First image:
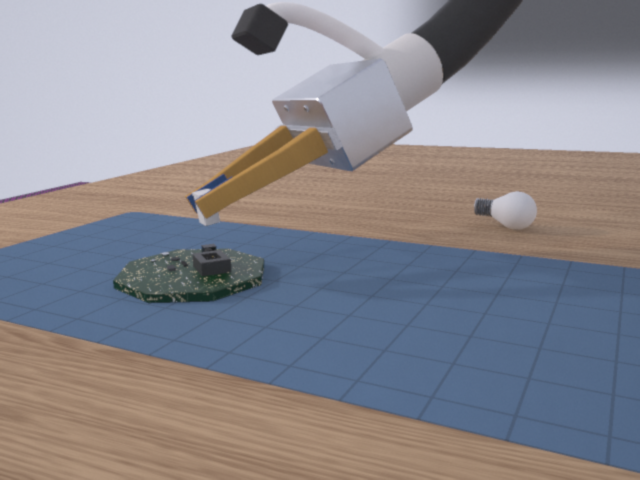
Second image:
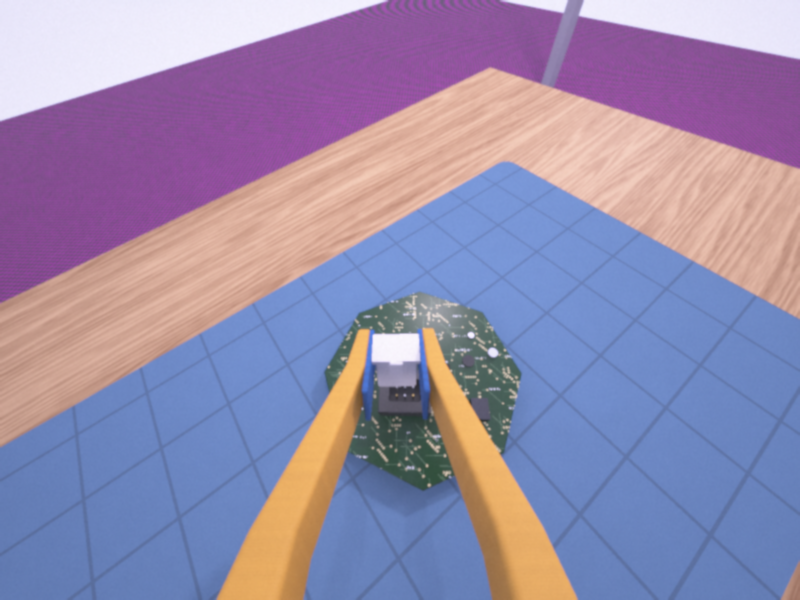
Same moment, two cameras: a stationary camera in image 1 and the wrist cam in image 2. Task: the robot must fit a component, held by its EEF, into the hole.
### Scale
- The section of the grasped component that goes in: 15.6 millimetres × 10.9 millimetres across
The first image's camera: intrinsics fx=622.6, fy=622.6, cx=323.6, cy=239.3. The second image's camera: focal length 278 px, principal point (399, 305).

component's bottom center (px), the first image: (210, 222)
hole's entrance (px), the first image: (211, 256)
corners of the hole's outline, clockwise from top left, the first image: (200, 254), (216, 252), (222, 257), (206, 260)
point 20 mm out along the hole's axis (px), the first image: (209, 228)
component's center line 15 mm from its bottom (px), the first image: (205, 201)
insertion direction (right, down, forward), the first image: [0.01, 0.96, 0.26]
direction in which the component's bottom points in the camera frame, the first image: [0.16, 0.94, 0.29]
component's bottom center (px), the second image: (397, 374)
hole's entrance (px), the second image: (404, 390)
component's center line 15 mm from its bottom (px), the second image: (396, 356)
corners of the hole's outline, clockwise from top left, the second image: (389, 378), (420, 379), (420, 401), (388, 401)
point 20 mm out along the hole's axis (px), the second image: (403, 378)
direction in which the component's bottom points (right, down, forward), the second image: [0.01, 0.64, 0.77]
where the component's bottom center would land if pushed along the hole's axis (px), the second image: (400, 390)
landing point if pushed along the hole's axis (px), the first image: (212, 257)

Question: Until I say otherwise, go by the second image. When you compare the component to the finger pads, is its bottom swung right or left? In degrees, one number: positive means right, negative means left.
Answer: 0

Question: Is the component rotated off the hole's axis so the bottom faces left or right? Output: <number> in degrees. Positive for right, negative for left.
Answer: -2

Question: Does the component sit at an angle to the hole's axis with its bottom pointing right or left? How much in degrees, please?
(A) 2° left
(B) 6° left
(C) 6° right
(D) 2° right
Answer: A

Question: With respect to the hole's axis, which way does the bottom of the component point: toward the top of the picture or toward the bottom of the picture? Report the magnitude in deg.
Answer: 8° down

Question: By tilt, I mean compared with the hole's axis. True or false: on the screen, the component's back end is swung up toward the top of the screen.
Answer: True
